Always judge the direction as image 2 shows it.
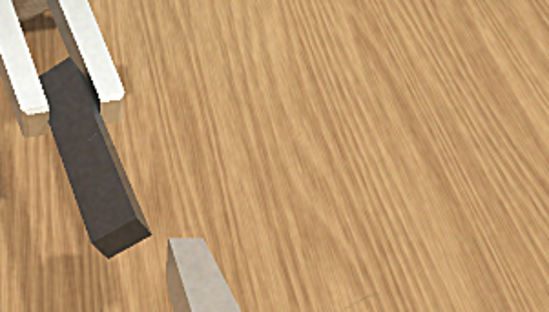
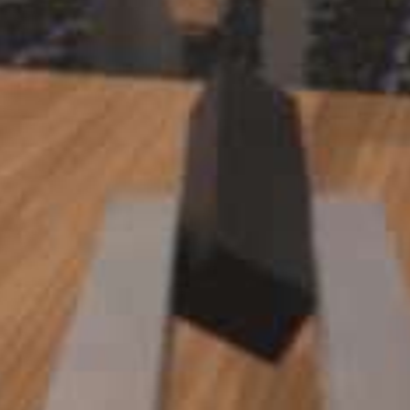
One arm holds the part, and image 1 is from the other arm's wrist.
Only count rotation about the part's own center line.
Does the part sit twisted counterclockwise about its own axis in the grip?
No
